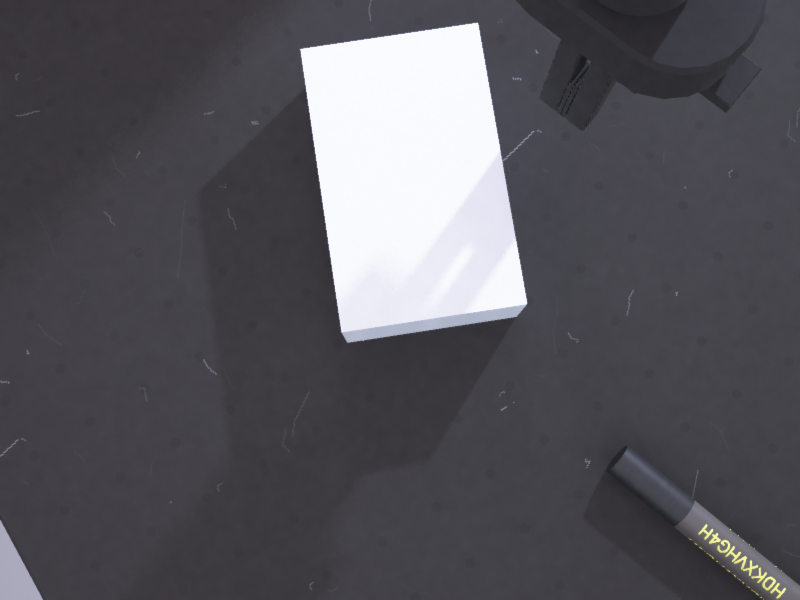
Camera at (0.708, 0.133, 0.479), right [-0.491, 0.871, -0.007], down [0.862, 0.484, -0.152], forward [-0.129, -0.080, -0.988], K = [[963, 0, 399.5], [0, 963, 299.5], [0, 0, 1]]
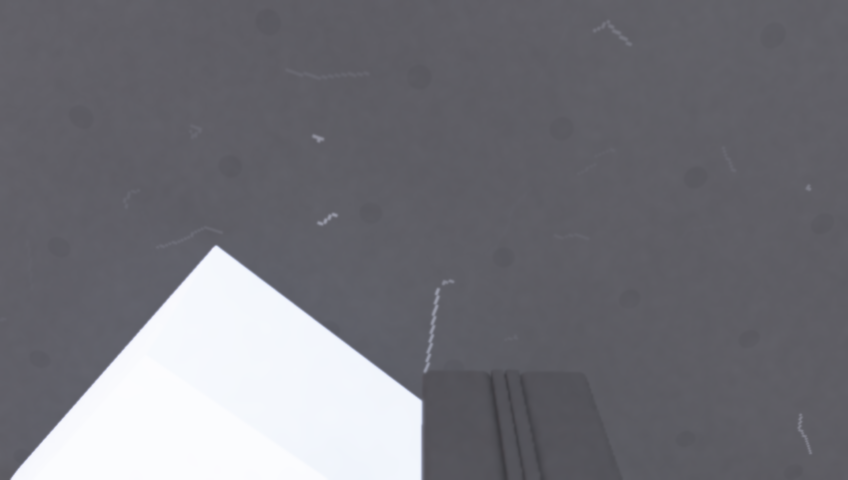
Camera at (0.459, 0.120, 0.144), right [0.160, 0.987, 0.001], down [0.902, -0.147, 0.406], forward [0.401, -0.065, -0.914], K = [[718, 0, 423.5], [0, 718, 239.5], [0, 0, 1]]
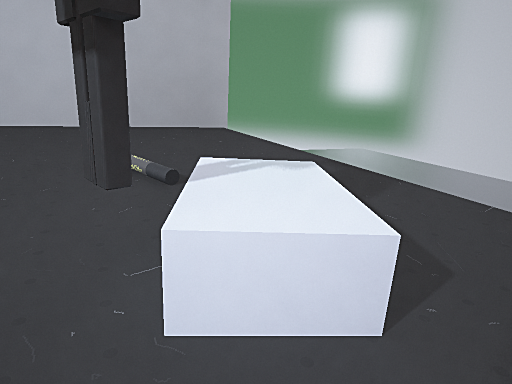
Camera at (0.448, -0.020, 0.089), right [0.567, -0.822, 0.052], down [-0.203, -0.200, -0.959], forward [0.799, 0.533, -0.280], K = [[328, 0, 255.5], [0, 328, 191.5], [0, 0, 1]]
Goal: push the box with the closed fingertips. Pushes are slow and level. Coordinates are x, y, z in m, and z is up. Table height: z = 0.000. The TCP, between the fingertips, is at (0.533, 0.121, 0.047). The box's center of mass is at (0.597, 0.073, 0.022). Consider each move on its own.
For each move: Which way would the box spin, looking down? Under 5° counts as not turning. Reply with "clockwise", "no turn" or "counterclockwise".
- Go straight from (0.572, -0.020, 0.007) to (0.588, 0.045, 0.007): clockwise
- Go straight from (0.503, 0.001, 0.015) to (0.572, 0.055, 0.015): no turn
